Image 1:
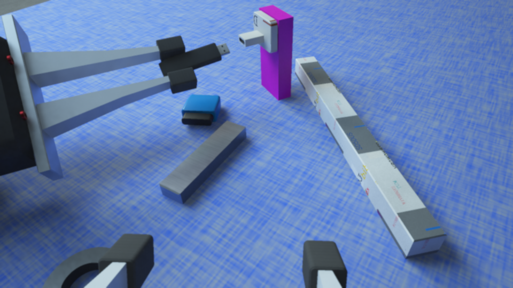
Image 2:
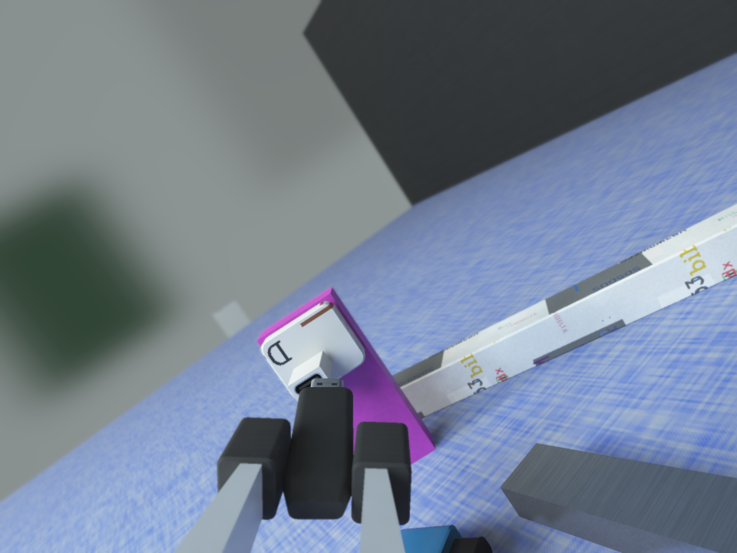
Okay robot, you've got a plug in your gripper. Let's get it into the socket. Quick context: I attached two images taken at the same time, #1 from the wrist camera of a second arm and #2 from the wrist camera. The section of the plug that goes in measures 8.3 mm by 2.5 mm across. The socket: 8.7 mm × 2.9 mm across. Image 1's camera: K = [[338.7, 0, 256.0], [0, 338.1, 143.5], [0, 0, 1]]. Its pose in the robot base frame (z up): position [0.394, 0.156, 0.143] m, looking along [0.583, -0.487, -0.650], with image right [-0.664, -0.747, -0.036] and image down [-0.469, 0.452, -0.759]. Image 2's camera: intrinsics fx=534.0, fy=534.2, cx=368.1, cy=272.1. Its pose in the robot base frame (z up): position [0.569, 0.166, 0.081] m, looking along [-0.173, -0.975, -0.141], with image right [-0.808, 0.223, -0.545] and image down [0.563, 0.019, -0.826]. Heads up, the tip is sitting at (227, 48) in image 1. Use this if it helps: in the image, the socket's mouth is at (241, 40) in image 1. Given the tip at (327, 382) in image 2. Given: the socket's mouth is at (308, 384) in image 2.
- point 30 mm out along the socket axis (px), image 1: (201, 50)
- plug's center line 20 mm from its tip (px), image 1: (200, 57)
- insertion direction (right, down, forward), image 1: [0.89, -0.32, 0.33]
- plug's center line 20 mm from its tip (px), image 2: (323, 425)
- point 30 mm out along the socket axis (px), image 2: (296, 431)
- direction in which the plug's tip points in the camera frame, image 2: [-0.03, -0.28, 0.96]
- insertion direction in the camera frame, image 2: [-0.02, -0.16, 0.99]
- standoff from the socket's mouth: 14.4 mm
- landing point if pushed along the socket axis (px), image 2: (330, 364)
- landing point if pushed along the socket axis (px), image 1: (247, 43)
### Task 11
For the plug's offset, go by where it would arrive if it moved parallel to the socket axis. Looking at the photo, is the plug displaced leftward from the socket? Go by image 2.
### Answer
No
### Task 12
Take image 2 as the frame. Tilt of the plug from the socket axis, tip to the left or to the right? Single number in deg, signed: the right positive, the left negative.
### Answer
-2
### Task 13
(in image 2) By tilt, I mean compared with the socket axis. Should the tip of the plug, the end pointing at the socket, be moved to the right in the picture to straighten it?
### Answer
Yes
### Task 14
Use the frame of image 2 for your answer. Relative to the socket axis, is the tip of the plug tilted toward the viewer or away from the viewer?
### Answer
toward
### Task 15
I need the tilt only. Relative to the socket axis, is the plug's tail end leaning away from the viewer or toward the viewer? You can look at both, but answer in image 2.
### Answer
away
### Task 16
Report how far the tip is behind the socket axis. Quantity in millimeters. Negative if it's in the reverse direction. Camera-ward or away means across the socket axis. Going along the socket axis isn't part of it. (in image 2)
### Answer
-7.2
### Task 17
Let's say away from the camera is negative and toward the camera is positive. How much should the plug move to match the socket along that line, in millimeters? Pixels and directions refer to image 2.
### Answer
-7.2 mm
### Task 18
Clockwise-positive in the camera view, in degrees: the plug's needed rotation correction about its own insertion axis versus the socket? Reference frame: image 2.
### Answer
-34°
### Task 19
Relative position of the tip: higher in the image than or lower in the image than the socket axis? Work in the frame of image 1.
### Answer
lower
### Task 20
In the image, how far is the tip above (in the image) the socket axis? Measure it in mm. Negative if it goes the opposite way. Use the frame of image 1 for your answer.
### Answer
-2.4
